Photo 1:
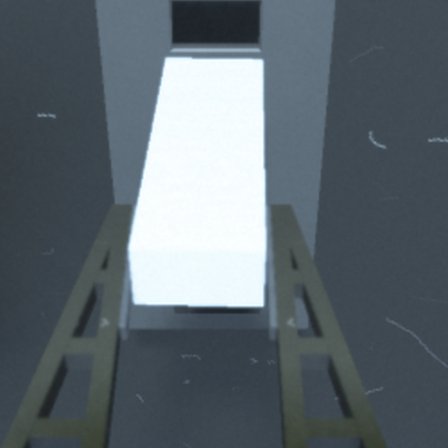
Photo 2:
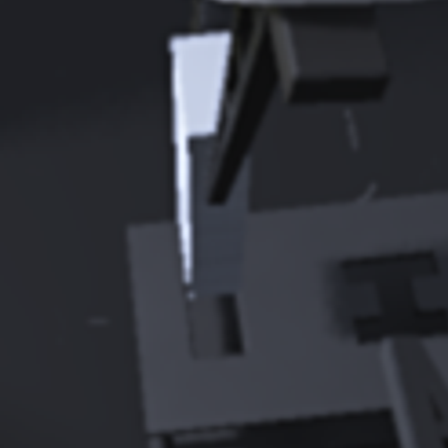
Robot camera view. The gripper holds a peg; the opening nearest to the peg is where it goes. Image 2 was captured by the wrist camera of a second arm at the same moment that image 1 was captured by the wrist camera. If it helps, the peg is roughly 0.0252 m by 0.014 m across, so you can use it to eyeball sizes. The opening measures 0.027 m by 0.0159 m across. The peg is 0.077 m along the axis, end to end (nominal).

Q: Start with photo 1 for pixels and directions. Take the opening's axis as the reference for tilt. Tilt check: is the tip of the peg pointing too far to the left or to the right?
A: right

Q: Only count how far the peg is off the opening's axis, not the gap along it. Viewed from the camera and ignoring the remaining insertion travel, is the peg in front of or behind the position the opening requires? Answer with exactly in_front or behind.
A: in_front

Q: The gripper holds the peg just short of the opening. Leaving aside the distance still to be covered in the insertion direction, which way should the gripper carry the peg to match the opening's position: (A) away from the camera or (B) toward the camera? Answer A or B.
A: A
